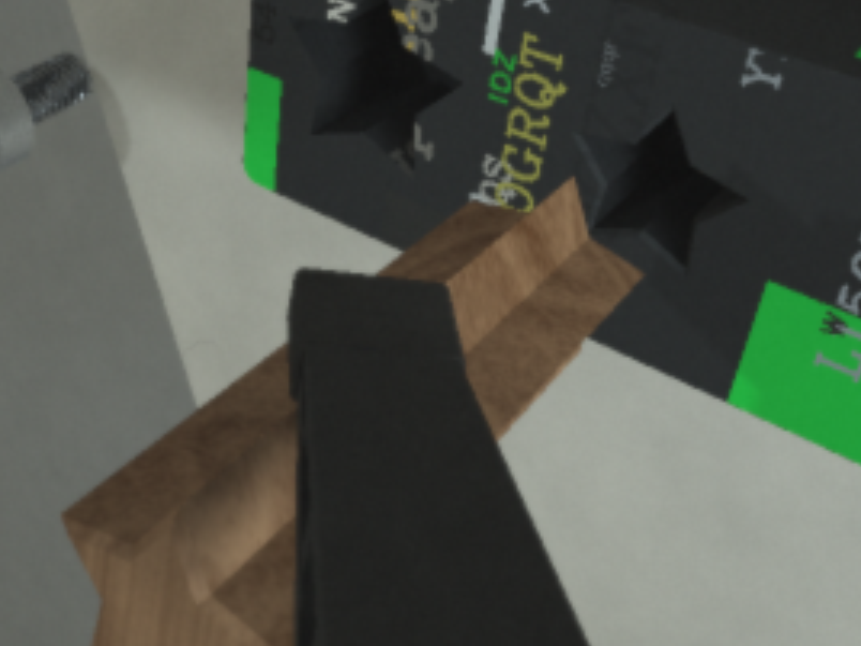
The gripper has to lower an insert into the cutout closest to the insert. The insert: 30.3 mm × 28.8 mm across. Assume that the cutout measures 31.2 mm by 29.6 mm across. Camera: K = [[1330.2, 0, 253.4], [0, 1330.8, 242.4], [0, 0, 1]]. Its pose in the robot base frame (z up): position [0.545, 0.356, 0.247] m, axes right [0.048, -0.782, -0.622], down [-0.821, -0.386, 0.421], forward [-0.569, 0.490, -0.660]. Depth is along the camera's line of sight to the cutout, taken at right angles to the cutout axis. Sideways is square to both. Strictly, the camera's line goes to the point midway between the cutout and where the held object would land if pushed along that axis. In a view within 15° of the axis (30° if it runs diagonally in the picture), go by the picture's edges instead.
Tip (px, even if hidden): (551, 259)
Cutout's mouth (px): (650, 190)
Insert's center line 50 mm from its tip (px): (400, 398)
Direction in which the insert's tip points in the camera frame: [0.57, -0.37, 0.74]
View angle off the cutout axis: 34°
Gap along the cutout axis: 39.9 mm
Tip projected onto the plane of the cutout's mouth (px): (655, 165)
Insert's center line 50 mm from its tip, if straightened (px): (378, 415)
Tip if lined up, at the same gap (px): (547, 286)
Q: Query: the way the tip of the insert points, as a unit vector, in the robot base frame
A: [-0.09, 0.06, -0.99]
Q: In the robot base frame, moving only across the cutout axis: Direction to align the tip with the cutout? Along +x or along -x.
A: -x
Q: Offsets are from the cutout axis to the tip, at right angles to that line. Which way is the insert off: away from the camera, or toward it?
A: toward
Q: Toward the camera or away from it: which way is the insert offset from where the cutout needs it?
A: Toward
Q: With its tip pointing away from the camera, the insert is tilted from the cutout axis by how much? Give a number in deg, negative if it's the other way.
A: +6
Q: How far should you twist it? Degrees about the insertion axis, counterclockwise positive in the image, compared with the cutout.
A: +2
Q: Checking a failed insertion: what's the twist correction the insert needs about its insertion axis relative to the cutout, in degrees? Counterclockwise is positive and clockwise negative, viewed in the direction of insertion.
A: 2°
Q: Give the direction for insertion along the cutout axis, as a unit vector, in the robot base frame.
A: [0.00, 0.00, -1.00]
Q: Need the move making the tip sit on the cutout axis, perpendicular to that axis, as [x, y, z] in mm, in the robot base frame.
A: [-5.4, -0.4, 0.0]
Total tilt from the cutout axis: 6°
